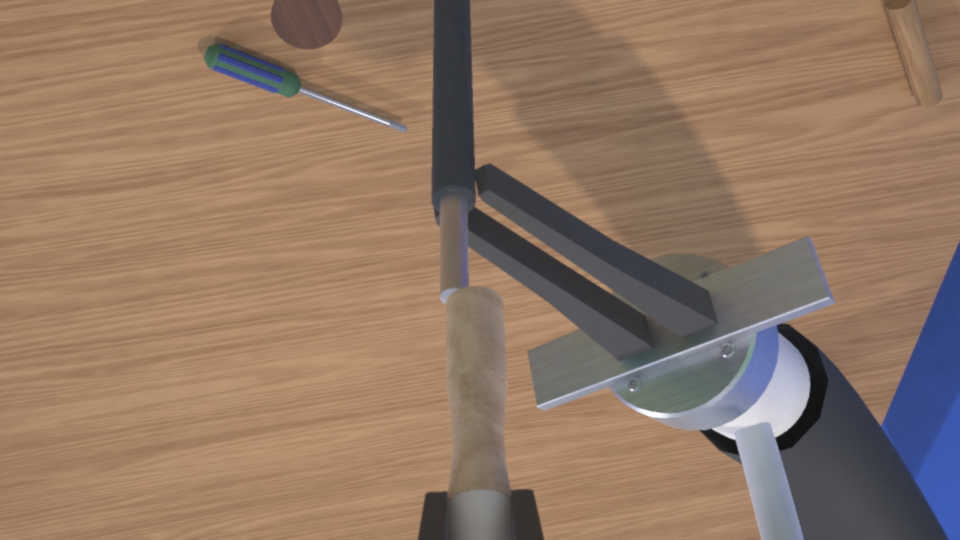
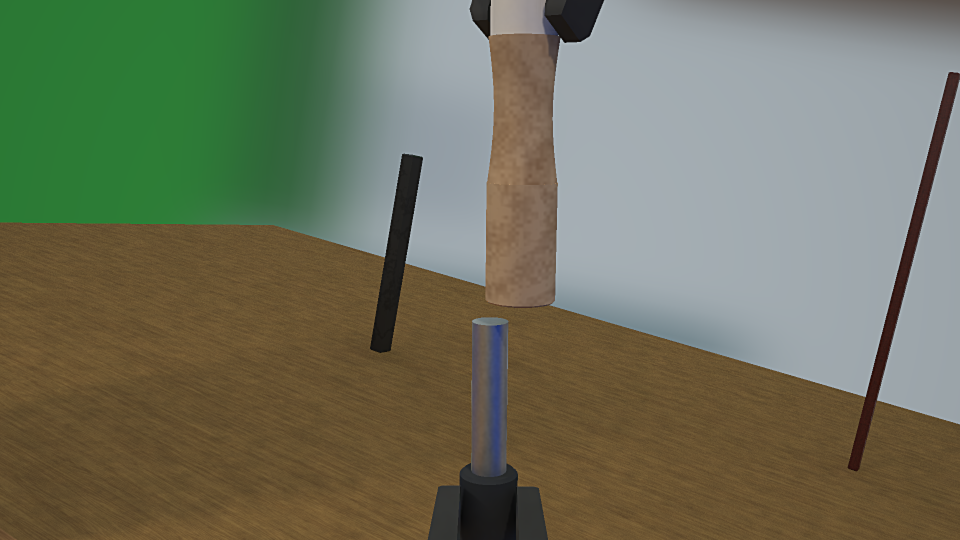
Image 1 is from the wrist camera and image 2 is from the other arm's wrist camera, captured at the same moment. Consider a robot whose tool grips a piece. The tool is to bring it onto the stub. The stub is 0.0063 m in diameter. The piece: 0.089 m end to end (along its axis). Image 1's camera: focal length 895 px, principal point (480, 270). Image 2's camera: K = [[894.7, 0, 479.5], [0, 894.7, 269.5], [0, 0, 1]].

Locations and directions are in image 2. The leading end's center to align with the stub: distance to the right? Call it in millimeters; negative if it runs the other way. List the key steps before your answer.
Leading end at (520, 301), stub at (490, 321)
Gap along the axis ≈ 3.7 mm
Pushed straight on, it lands at (519, 321)
Its miss has a component of 29.6 px to the right
Scale that way ≈ 5.77 px/mm
Offset = 29.6 / 5.77 = 5.1 mm
Final answer: -5.1
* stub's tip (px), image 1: (454, 297)
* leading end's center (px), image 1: (474, 302)
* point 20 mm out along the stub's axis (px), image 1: (455, 377)
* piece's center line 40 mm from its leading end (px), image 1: (479, 481)
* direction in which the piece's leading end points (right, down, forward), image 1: [-0.02, -0.79, 0.62]
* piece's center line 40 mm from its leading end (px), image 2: (524, 63)
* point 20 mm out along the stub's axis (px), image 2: (491, 206)
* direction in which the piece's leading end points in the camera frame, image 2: [-0.01, 0.99, 0.17]
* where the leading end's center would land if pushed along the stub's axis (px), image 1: (474, 288)
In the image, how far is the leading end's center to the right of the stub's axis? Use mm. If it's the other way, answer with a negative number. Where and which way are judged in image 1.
4.2
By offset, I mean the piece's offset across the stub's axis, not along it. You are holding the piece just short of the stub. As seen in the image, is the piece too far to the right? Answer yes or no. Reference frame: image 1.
Yes
